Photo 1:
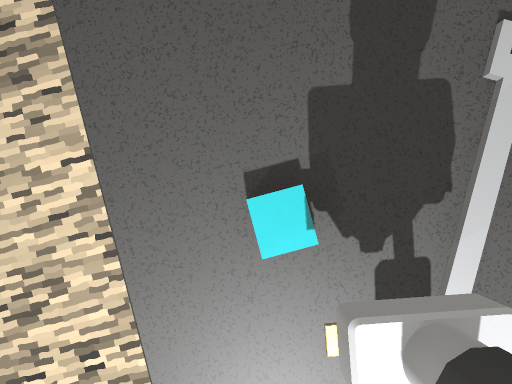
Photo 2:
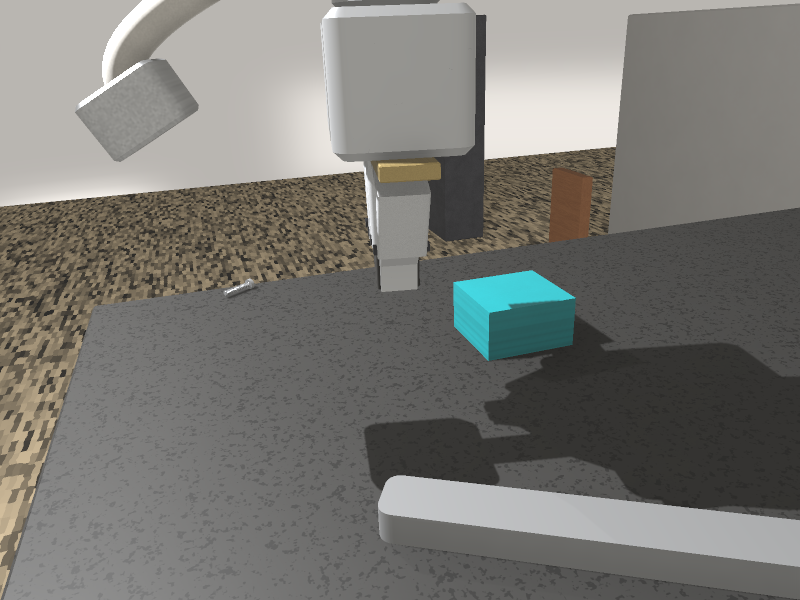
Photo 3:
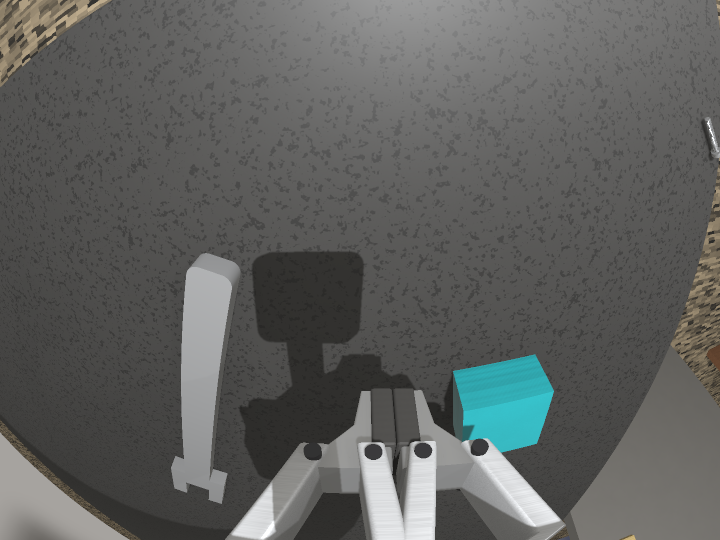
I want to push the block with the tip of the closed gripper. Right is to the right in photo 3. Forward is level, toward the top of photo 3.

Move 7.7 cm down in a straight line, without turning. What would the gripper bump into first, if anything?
The table
